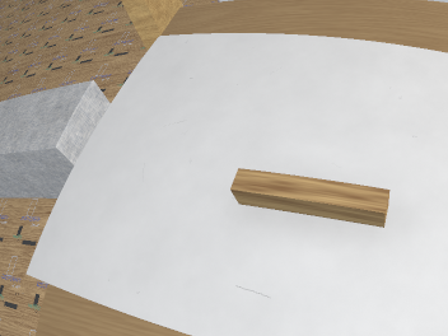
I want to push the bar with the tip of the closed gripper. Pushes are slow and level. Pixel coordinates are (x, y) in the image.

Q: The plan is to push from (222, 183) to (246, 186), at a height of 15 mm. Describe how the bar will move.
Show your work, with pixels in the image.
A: In the image, it goes mostly right.
The center of mass is at (309, 196).
The push's line passes through the center of mass.
Pushing right, through the center of mass, slides it with almost no turn.
Answer: It slides along with almost no turn.
